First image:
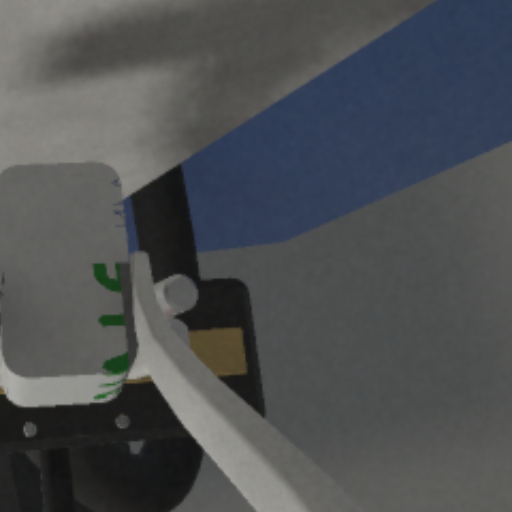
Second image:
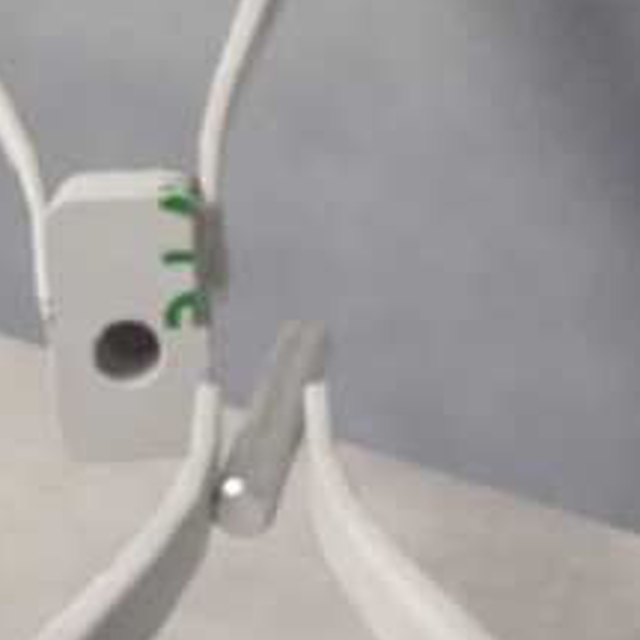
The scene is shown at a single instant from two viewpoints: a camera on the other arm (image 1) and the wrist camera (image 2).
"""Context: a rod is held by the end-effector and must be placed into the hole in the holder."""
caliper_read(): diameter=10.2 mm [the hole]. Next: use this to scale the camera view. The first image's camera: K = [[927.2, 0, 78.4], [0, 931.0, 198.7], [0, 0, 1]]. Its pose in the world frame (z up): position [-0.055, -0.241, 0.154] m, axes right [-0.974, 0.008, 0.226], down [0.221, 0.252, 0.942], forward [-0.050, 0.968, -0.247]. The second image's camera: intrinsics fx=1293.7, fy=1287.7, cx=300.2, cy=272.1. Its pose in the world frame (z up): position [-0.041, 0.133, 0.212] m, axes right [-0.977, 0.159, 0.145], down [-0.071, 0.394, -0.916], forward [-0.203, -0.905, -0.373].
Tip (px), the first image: (182, 292)
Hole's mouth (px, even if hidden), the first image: (55, 289)
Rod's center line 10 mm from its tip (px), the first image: (163, 300)
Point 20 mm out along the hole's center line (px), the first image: (51, 318)
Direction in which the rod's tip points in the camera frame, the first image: [0.32, -0.27, -0.91]
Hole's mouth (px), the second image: (128, 352)
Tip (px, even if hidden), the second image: (307, 339)
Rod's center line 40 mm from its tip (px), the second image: (253, 478)
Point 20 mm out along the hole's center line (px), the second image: (119, 395)
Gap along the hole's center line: 2.0 mm
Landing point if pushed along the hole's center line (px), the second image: (306, 335)
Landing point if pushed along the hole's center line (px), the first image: (183, 289)
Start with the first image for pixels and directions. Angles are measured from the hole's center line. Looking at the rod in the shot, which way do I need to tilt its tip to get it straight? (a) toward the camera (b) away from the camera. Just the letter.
b
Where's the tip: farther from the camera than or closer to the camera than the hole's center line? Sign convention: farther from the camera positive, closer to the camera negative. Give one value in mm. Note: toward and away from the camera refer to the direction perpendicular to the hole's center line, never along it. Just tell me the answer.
9.1
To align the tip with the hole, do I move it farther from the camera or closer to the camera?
Closer
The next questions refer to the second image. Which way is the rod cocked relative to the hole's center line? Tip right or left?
Right
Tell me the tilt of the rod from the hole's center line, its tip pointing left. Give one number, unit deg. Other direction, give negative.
-13.7
